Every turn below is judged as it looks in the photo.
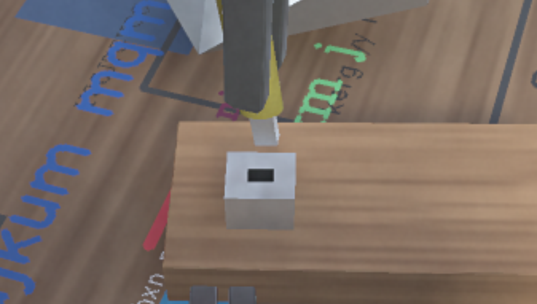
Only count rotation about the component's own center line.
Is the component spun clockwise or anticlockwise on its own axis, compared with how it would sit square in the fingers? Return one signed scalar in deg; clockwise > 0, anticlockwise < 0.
-8
